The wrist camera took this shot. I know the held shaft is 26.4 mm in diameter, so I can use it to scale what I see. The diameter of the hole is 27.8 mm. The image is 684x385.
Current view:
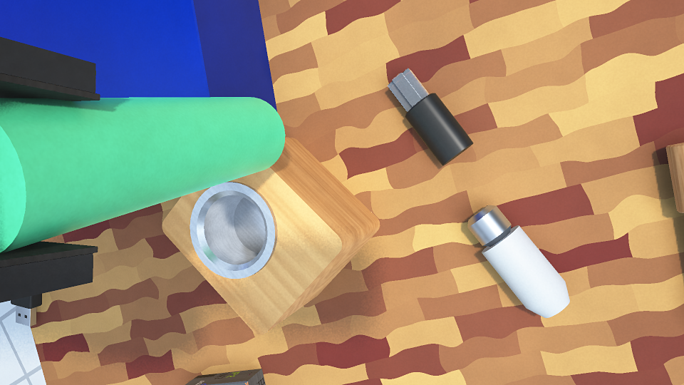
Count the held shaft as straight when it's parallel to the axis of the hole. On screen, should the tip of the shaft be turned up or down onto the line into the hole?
down
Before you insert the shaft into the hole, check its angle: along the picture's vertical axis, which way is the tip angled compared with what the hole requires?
Up
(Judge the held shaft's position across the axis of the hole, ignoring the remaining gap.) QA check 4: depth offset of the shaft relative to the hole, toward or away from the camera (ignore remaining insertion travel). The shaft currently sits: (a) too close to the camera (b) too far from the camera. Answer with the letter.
a
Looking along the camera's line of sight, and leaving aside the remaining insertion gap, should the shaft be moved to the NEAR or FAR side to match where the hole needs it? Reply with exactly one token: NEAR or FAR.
FAR
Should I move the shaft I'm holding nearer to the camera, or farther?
I should move it farther.
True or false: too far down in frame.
False
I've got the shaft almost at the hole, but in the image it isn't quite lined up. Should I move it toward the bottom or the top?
bottom
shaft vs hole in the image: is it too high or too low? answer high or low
high
